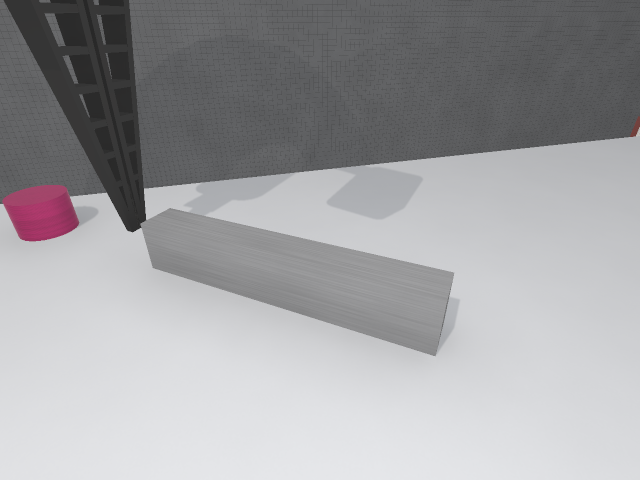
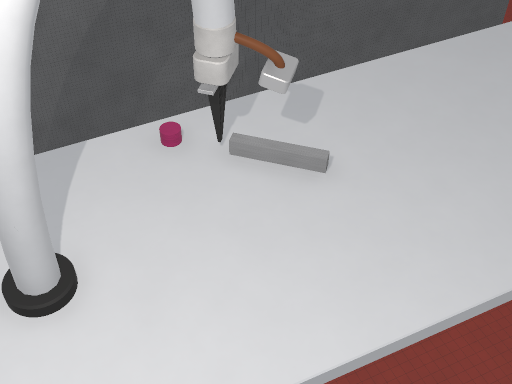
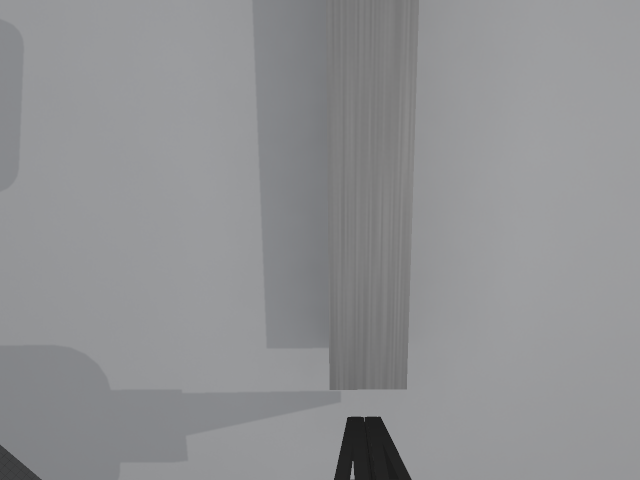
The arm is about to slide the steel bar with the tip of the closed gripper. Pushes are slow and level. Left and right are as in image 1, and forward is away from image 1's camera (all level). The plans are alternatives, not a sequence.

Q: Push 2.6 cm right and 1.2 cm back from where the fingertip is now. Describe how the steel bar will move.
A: It slides along with almost no turn.

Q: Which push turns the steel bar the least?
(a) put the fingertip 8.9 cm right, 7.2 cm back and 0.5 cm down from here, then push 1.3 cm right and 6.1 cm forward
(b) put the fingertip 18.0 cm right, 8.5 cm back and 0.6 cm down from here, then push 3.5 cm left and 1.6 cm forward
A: (b)

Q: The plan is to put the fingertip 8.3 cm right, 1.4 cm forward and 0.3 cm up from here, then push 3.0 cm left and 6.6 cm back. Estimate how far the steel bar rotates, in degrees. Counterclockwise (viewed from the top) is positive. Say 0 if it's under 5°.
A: 29

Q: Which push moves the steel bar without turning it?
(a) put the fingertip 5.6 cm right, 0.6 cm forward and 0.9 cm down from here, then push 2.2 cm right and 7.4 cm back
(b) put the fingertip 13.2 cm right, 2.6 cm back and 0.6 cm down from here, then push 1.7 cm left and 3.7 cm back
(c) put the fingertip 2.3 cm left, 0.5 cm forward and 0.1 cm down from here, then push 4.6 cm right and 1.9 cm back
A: (c)

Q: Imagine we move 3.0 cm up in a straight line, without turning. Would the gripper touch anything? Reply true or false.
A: false

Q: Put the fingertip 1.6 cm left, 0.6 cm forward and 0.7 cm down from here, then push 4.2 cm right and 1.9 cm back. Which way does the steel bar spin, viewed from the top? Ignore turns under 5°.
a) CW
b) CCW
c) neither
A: c

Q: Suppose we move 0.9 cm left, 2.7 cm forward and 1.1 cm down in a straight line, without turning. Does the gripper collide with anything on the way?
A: No
